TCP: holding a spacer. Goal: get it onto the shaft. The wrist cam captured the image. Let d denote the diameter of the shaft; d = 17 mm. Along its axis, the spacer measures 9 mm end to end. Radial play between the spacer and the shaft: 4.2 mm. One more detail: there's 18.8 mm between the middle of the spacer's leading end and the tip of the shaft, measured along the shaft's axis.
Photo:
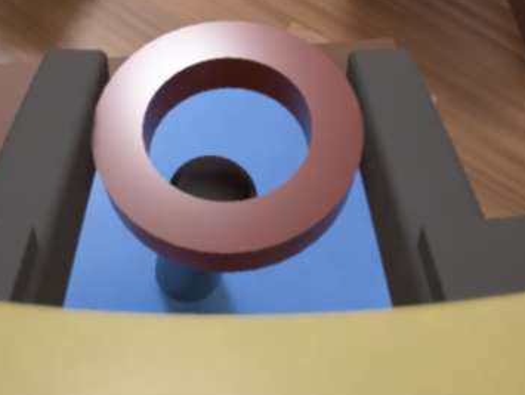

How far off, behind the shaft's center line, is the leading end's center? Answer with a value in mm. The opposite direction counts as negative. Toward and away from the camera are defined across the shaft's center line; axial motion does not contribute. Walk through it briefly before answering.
Leading end at (228, 153), shaft at (213, 192)
Gap along the axis ≈ 18.8 mm
Pushed straight on, it lands at (213, 197)
Its miss has a component of 4.2 px toward the viewer
Scale that way ≈ 4.91 px/mm
Offset = 4.2 / 4.91 = 0.9 mm
Final answer: -0.9
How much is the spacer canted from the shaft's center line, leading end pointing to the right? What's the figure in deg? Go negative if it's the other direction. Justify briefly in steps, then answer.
Leading end at (228, 153)
10 mm back along its center line: (226, 120)
If it were straight, that would be at (238, 123)
The difference has a component of 11.9 px to the left
At about 6.81 px/mm, that's 11.9 / 6.81 = 1.7 mm
Its top leans asin(1.7 / 10) = 10° that way, so its leading end points to the right
Final answer: 10
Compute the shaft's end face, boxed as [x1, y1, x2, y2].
[176, 159, 250, 227]
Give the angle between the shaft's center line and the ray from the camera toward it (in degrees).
24°
